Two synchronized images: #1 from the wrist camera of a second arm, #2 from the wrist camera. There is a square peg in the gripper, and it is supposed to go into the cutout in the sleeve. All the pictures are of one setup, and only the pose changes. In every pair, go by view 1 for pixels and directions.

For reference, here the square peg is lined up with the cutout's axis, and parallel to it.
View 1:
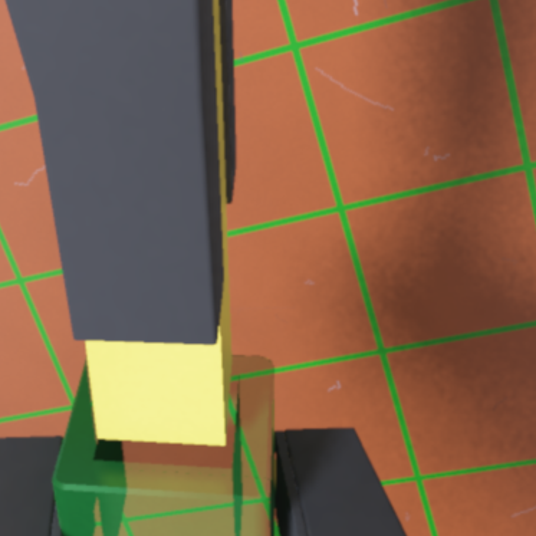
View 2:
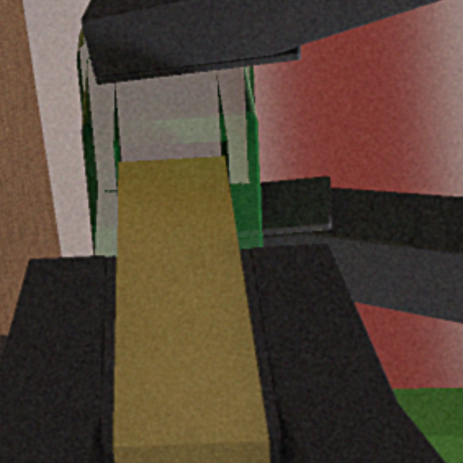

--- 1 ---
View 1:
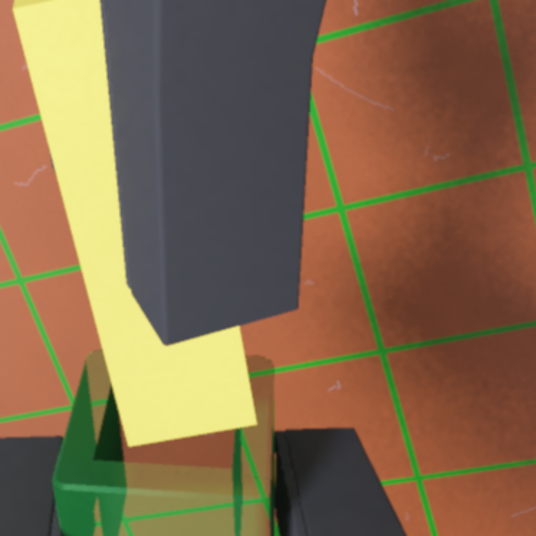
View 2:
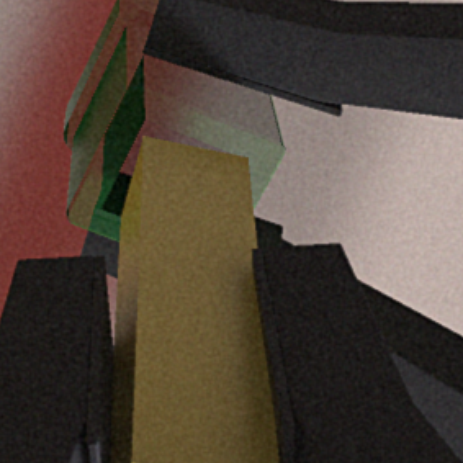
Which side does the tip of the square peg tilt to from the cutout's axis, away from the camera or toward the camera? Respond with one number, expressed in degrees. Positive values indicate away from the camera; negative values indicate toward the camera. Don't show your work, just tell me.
0
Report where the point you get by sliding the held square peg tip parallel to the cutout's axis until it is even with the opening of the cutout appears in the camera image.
(187, 417)

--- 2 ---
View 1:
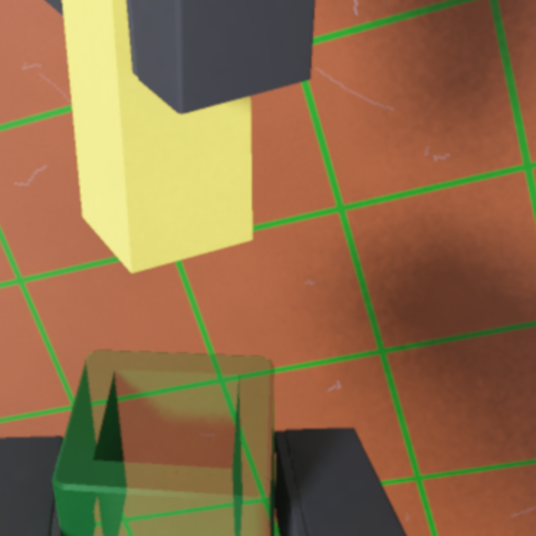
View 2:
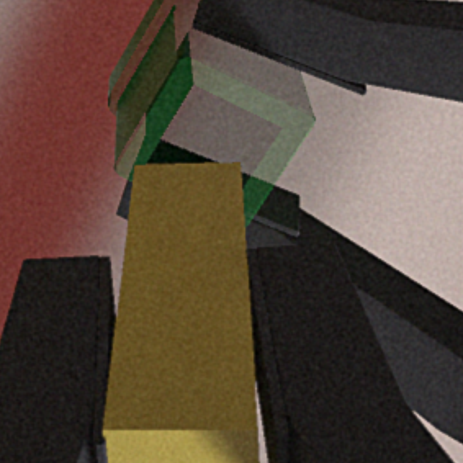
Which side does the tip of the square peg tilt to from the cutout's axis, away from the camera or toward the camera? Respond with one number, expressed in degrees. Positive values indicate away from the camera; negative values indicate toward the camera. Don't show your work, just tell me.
-3
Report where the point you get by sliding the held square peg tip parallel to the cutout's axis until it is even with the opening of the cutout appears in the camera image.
(176, 385)

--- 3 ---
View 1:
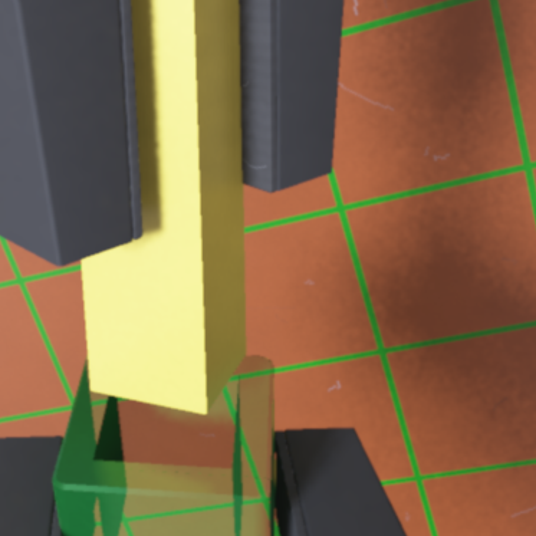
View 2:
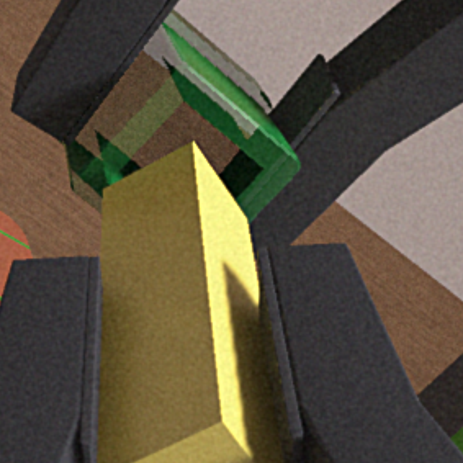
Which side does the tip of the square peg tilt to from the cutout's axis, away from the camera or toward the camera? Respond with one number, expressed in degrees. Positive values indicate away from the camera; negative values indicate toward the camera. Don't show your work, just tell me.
-10
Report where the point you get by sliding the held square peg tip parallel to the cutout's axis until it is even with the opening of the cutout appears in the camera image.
(172, 396)
